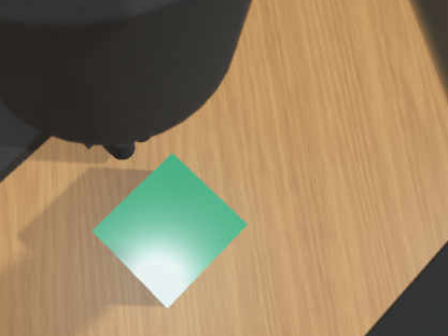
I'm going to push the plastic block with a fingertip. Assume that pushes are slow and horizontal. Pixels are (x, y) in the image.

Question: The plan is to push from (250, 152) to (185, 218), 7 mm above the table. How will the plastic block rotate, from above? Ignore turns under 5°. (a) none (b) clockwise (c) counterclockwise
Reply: a
